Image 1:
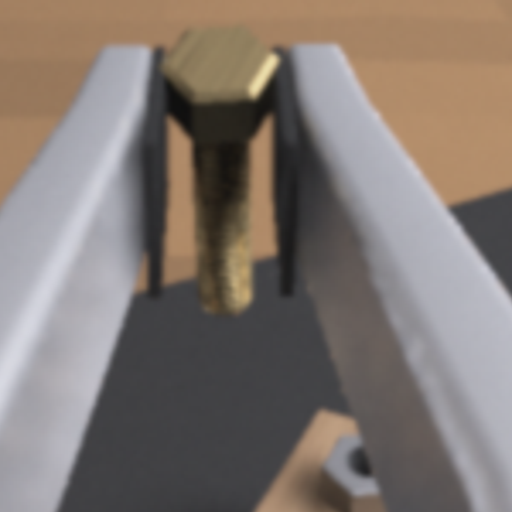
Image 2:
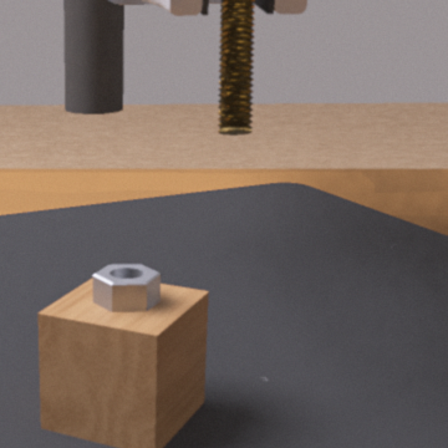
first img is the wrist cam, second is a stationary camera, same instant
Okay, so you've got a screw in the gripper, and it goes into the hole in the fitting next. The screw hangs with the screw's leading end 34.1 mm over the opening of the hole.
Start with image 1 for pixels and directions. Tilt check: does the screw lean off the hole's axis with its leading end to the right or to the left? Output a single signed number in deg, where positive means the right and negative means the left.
-1
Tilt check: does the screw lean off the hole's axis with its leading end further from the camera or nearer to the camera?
Further
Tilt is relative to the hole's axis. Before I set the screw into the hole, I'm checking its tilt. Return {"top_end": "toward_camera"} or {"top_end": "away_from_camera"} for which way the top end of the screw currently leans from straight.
{"top_end": "toward_camera"}
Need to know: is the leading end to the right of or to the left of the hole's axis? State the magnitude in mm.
Left, 24.3 mm
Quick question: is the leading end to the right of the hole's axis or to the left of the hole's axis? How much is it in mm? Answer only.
Left, 24.3 mm
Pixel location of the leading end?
[224, 295]
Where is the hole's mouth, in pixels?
[371, 461]
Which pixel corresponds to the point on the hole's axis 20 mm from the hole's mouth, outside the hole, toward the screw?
[380, 368]
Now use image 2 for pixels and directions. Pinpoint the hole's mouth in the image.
[126, 273]
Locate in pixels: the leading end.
[235, 133]
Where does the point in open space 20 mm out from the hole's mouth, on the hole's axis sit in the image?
[127, 192]
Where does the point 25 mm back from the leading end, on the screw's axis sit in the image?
[237, 22]
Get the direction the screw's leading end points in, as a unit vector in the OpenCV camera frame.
[-0.02, 1.00, 0.02]
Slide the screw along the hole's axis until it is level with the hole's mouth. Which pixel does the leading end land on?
[228, 274]
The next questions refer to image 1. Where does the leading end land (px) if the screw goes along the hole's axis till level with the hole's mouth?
[224, 460]
